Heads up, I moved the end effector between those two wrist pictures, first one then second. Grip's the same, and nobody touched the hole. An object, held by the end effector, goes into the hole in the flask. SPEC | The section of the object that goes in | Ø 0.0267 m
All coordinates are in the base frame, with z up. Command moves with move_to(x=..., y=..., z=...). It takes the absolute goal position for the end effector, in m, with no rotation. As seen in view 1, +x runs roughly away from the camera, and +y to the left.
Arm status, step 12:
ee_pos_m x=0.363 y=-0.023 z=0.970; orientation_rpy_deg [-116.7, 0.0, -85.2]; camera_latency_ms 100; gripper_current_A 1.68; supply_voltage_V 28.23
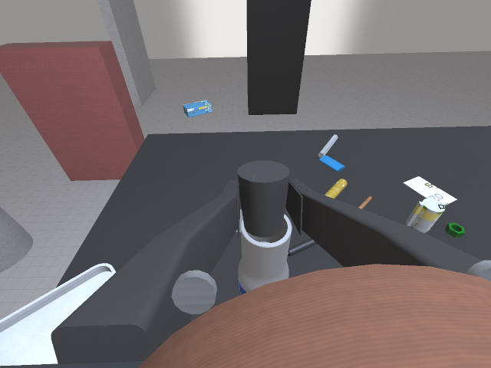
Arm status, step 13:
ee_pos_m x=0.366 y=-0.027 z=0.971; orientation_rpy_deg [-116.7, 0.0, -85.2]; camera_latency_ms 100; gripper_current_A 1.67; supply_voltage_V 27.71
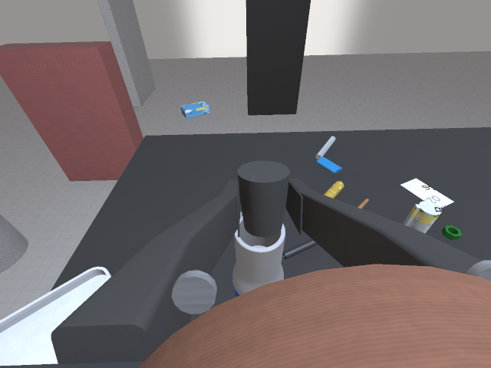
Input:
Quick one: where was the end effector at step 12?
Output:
x=0.363 y=-0.023 z=0.970
